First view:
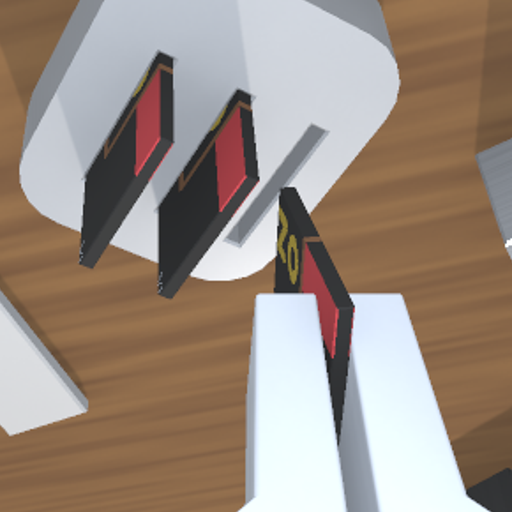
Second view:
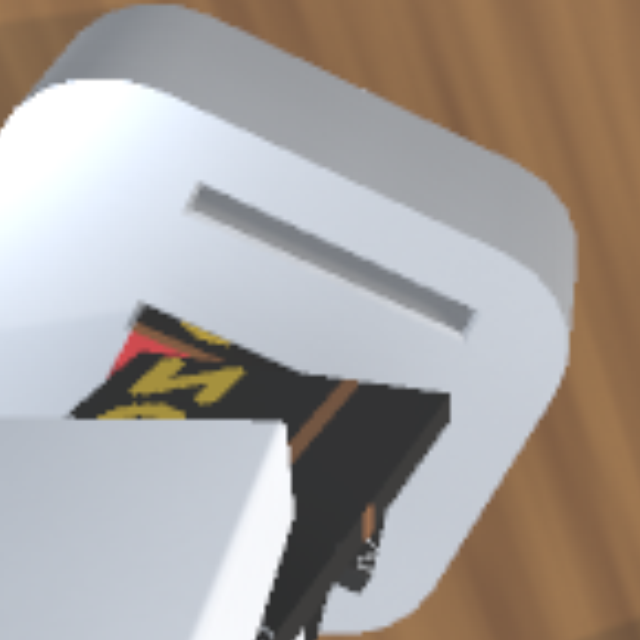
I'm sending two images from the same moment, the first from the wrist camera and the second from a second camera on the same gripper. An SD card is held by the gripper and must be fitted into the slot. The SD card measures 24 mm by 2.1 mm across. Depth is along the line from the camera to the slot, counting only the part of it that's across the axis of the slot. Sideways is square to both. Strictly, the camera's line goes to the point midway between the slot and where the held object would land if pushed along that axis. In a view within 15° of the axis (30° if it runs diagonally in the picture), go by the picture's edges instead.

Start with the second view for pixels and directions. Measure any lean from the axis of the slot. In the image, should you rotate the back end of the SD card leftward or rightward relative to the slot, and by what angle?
Rightward, 14.3°

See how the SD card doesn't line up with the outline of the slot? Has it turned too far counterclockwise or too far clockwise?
counterclockwise

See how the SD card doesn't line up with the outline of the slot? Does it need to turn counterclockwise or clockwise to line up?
clockwise

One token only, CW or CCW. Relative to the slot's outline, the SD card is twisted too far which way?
CCW
